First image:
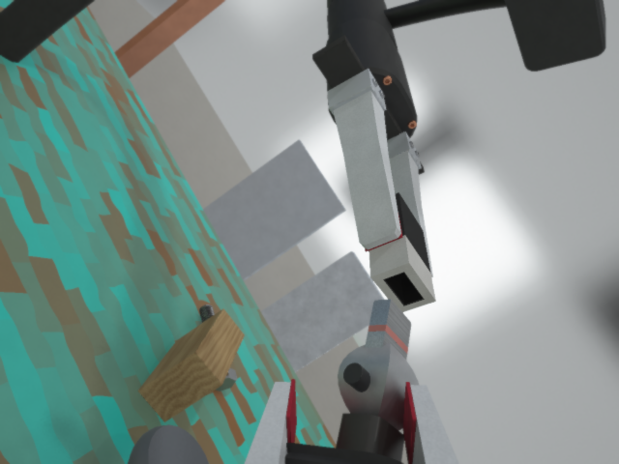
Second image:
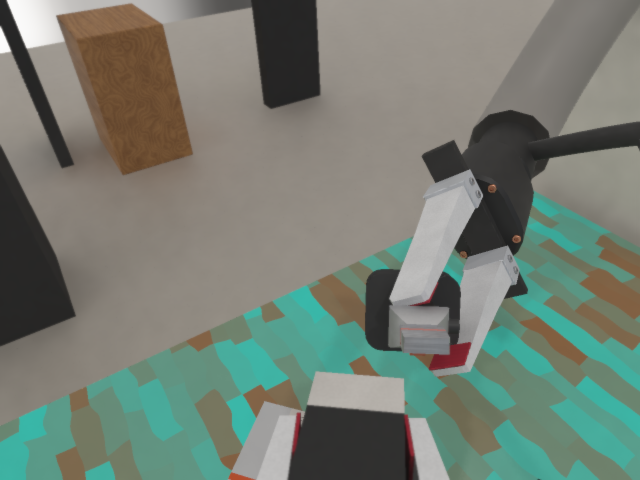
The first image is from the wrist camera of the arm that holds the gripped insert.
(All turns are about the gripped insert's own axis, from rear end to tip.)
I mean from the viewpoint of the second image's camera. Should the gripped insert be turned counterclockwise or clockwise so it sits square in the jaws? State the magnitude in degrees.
Counterclockwise, 31 degrees
